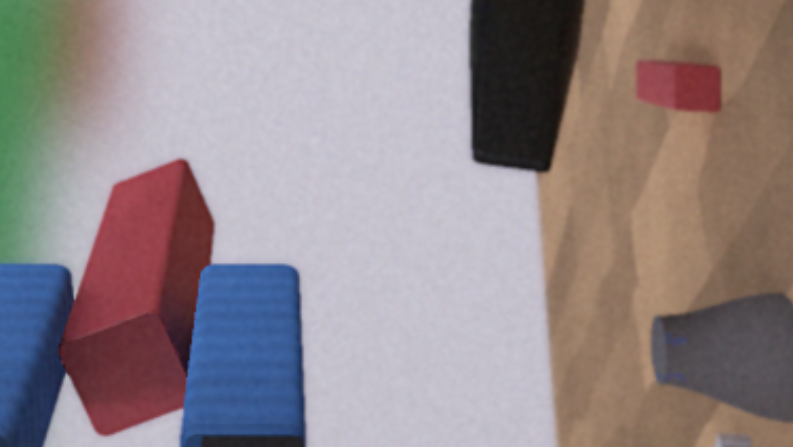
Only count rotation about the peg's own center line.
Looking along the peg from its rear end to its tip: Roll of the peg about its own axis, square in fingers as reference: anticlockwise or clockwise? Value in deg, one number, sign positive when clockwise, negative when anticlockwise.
-22
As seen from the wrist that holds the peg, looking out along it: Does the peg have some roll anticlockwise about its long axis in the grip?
yes
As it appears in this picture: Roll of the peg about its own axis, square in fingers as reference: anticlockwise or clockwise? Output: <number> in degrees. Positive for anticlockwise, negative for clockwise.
22
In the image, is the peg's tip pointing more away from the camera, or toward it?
away
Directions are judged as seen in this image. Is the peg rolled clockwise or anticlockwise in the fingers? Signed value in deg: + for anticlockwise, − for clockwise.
22
